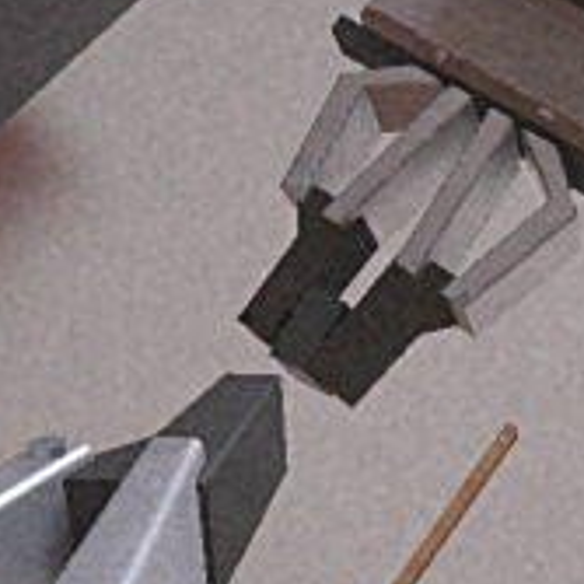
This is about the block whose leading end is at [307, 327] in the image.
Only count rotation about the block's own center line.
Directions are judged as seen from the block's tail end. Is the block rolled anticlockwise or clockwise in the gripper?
Clockwise
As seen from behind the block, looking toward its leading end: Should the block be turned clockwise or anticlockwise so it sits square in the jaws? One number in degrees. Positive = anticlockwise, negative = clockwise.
+8.8
